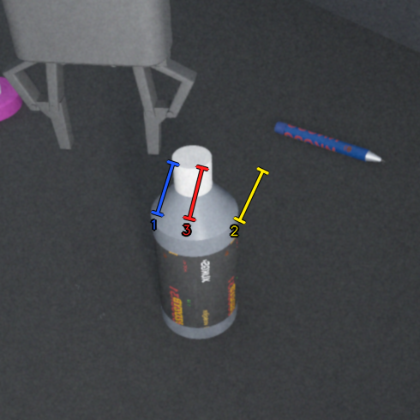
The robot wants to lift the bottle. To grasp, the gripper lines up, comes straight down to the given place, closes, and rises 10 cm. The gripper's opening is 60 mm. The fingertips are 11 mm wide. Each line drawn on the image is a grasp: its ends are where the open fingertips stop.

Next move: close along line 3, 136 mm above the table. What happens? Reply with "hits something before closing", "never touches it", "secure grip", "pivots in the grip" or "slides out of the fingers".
secure grip
